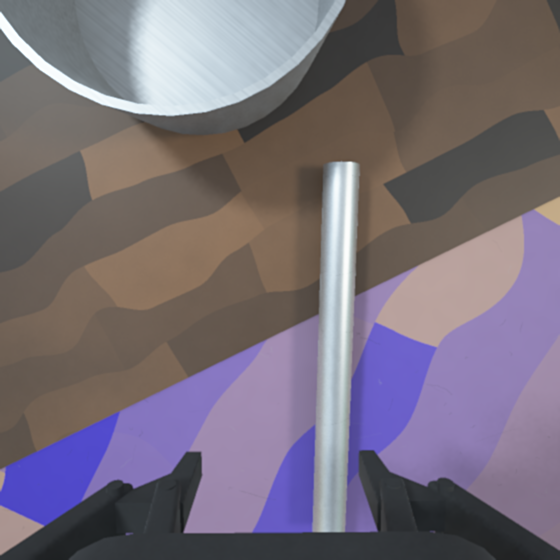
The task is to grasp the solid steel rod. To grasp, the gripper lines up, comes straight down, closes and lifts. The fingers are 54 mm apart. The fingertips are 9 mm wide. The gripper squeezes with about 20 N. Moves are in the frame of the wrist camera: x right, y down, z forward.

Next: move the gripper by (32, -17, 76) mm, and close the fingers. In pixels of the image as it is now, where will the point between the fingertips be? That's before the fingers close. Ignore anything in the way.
(339, 366)

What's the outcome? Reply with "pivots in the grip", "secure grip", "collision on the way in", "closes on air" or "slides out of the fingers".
closes on air
